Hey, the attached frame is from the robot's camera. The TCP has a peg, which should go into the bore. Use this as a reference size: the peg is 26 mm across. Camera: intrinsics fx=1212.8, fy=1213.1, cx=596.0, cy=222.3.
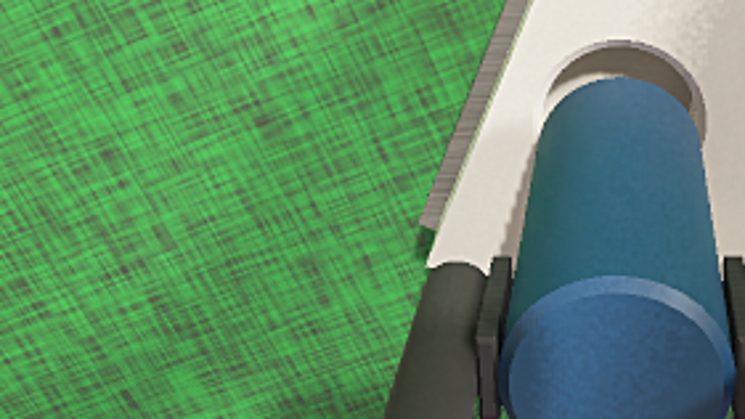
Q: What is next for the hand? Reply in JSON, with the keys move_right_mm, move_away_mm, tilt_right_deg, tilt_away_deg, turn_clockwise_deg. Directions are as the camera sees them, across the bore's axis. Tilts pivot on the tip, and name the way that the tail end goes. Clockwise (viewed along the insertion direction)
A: {"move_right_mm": 0.0, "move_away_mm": 0.0, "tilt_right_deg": 0, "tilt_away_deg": 0, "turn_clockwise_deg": 0}
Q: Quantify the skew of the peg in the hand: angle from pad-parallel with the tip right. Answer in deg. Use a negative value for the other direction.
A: 0
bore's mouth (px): (619, 124)
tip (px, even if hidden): (619, 152)
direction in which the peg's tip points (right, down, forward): [0.02, -0.43, 0.90]
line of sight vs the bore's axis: 21°
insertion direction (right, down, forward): [0.02, -0.43, 0.90]
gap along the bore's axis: 12.8 mm
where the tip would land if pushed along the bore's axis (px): (619, 124)
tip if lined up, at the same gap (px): (619, 152)
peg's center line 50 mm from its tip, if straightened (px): (617, 306)
